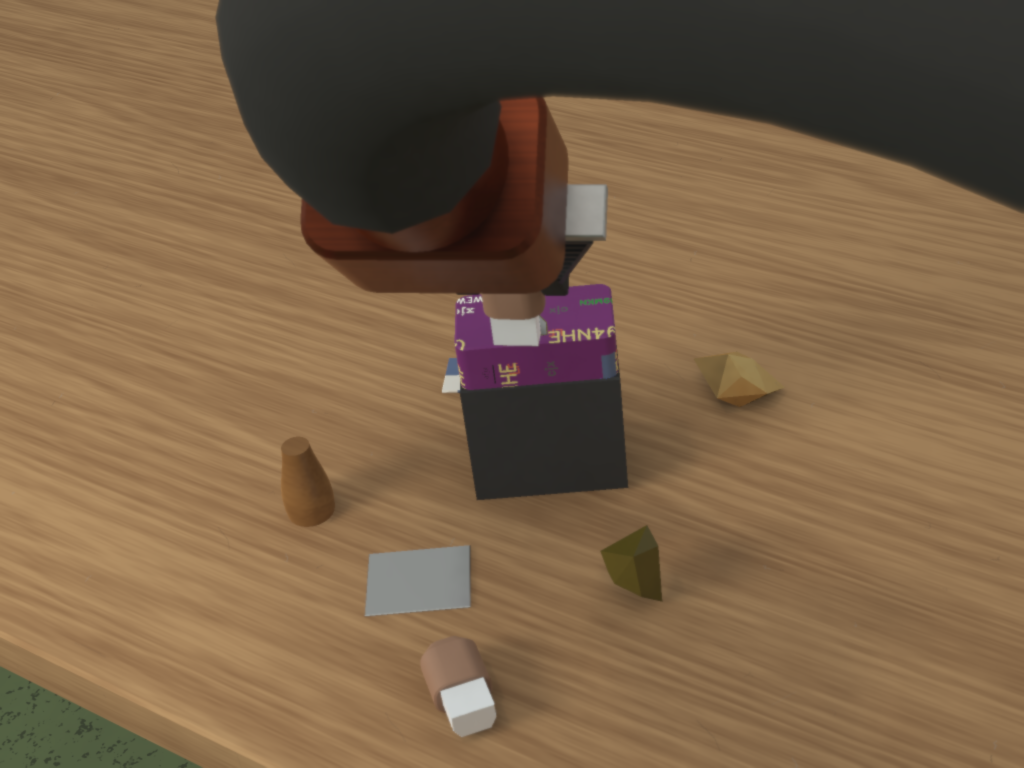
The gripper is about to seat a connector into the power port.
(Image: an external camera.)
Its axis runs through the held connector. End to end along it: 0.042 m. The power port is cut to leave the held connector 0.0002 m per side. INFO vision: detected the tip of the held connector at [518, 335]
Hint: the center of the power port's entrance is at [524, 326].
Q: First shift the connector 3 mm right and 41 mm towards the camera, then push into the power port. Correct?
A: No. That move goes the wrong way. Roll the connector 9 deg counterclockwise, as seen from its upper end. Move the connector 3 mm right and 41 mm away from the camera. Then slide it straight in.
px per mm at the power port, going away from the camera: 1.4
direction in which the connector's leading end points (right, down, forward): [0.10, 0.75, 0.65]
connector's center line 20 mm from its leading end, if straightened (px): [513, 295]
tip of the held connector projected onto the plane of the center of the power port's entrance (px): [524, 386]
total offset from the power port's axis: 41 mm
